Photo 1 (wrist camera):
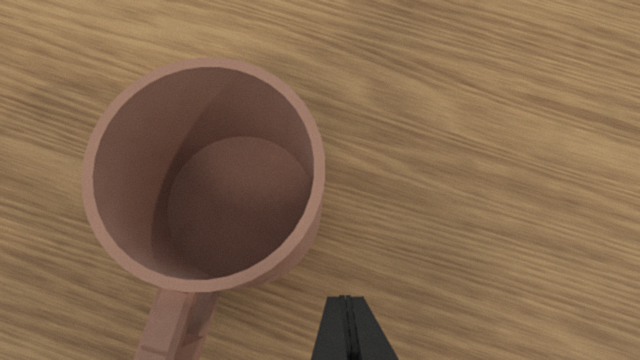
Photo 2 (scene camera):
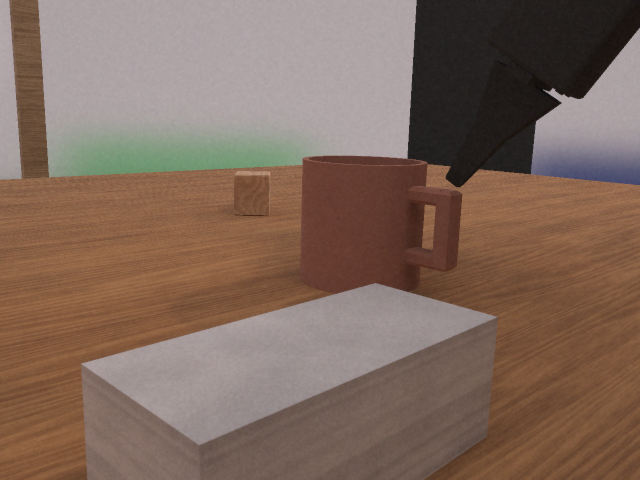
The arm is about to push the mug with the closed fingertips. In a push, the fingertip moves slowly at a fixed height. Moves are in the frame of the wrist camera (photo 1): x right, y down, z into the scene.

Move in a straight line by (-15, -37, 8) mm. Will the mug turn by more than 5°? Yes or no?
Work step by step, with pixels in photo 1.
The push goes from (344, 308) to (298, 192).
In photo 1, it goes mostly up.
The center of mass is at (225, 208). Projected to the push's height, it's at (208, 194).
The push's line passes right of the center of mass.
Pushing up, right of the center of mass, turns it counterclockwise.
Answer: Yes
